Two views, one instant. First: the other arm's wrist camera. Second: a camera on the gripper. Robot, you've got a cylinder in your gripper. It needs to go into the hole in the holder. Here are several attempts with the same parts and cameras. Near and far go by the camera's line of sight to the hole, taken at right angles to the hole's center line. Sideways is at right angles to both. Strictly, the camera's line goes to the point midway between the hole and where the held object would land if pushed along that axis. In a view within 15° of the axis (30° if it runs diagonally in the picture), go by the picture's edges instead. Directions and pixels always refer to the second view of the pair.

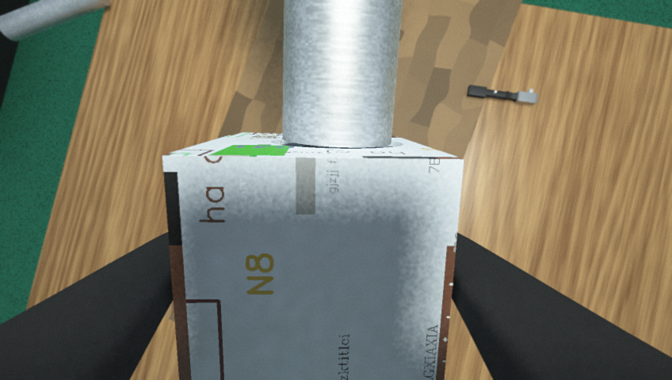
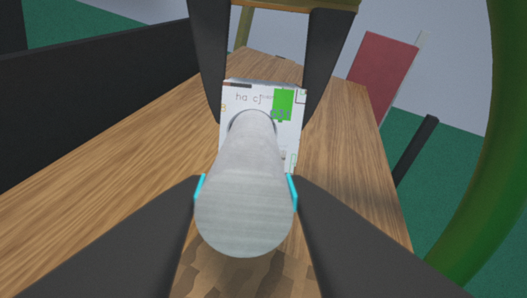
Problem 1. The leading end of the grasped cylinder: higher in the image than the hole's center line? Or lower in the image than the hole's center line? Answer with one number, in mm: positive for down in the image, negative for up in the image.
-3
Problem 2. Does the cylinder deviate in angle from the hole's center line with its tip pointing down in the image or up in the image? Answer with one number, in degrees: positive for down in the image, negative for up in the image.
2.0
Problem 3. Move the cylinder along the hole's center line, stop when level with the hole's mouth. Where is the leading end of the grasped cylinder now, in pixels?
(252, 130)

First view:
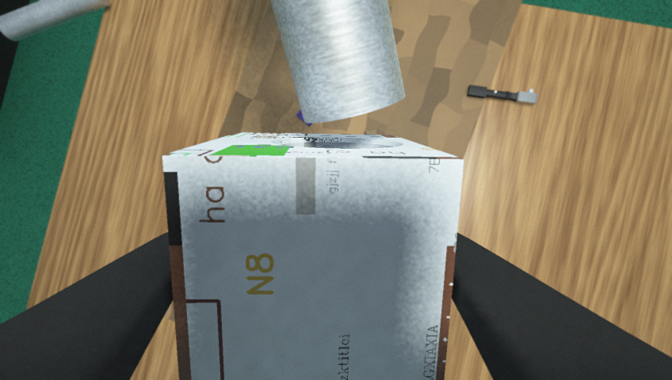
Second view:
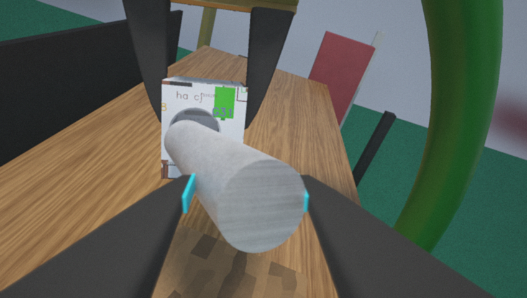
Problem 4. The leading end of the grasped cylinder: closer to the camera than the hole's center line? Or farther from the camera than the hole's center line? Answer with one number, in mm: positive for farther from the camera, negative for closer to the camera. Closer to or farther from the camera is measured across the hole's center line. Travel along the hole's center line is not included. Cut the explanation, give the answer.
5
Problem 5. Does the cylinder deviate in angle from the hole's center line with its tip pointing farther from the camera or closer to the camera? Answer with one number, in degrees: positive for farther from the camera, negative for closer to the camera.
11.0
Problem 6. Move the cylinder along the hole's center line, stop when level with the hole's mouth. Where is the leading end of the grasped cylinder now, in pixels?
(187, 138)

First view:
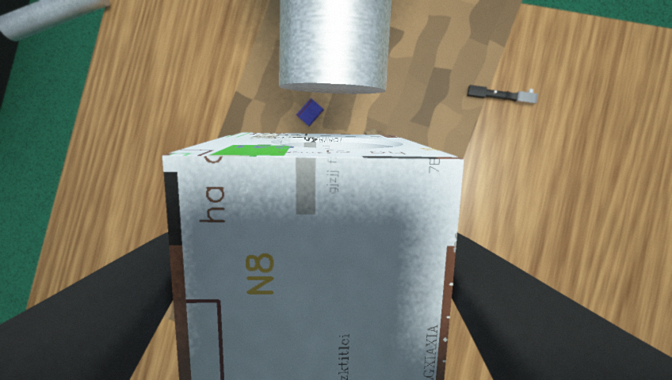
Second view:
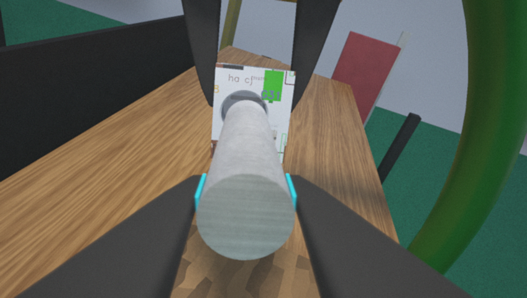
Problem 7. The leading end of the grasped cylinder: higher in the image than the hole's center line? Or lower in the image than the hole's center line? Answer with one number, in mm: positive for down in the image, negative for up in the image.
2
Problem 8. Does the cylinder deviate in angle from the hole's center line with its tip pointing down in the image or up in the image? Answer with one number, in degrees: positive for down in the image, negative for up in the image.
-2.1
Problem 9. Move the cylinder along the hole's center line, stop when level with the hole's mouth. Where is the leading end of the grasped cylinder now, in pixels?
(245, 117)

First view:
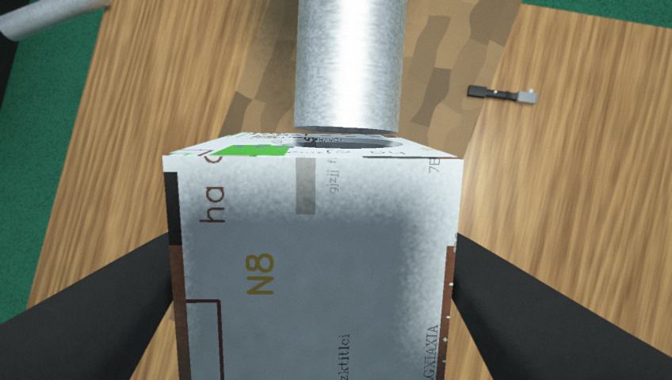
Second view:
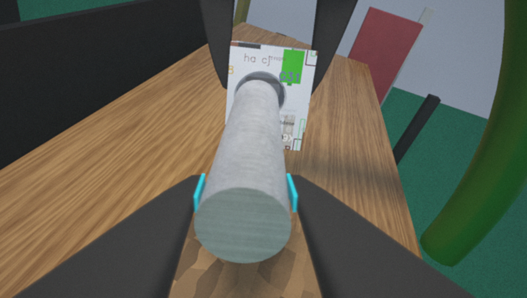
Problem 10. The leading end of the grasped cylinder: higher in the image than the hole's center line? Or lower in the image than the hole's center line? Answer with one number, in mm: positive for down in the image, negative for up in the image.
1
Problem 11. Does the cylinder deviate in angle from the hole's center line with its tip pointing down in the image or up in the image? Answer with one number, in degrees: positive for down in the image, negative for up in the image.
-6.0
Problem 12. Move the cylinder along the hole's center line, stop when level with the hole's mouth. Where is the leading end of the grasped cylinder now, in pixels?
(256, 100)

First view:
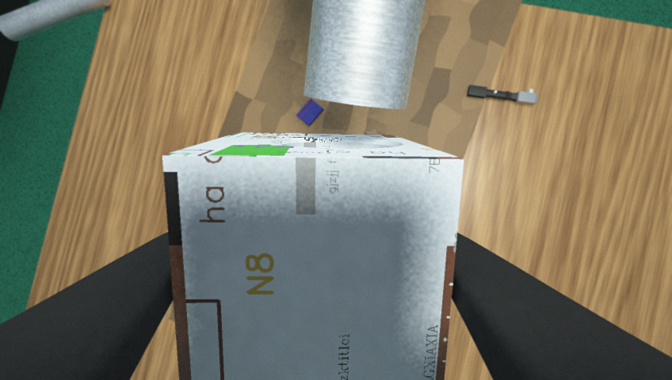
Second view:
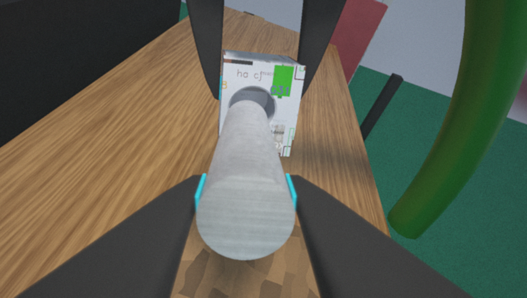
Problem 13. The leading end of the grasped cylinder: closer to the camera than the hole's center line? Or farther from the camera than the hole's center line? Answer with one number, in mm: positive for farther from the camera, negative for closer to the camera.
2
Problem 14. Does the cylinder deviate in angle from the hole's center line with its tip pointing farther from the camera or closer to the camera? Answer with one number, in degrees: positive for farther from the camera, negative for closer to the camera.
7.2
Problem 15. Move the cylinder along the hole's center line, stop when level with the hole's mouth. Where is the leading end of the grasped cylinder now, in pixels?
(244, 116)

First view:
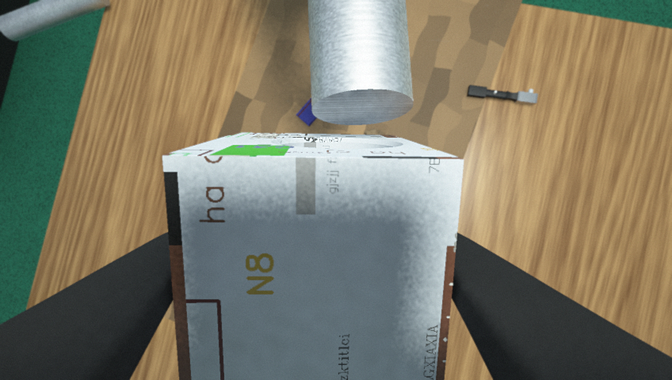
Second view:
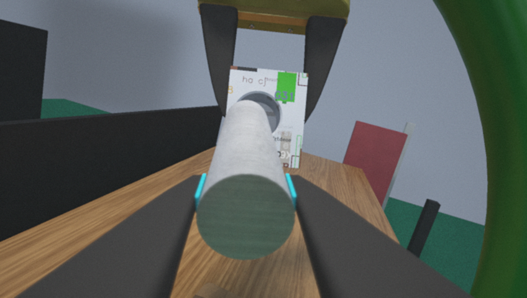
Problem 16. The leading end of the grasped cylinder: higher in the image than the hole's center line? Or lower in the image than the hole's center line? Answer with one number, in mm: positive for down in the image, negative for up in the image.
5
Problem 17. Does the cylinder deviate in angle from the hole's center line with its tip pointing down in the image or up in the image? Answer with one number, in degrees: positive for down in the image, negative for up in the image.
-20.5
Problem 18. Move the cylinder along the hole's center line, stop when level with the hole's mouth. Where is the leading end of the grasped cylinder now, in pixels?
(246, 122)
